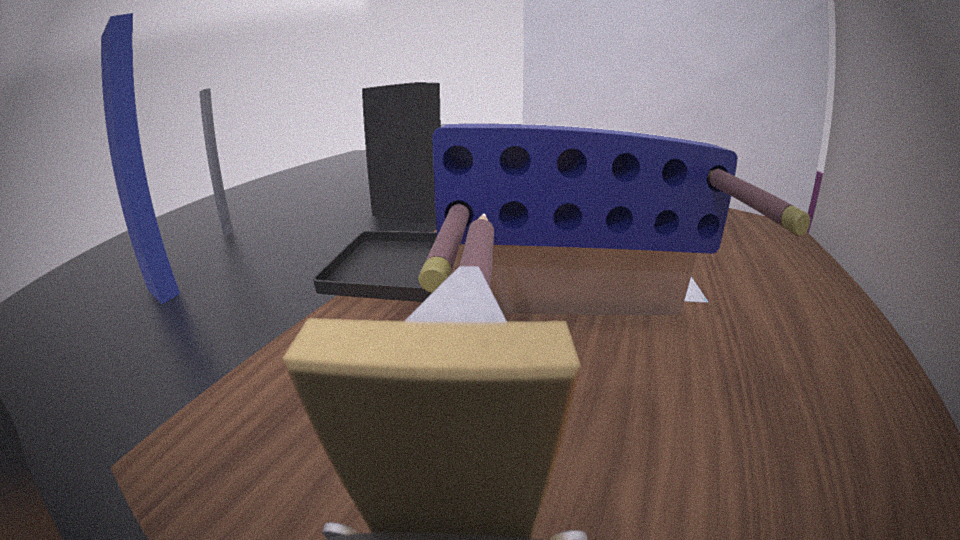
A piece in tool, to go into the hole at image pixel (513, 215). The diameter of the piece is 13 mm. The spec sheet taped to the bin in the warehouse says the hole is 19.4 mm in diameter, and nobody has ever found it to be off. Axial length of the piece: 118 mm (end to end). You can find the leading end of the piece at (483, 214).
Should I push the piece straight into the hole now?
Not yet. Shift the piece 18.3 mm right and 6.3 mm to the far side. Then guide it straight in.
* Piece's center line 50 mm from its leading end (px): (478, 248)
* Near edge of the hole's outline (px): (514, 201)
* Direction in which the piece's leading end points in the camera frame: [0.06, -0.45, 0.89]
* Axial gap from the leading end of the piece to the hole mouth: 21.8 mm
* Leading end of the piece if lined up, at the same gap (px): (514, 227)
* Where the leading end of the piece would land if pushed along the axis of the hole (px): (485, 204)
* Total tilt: 1 degree
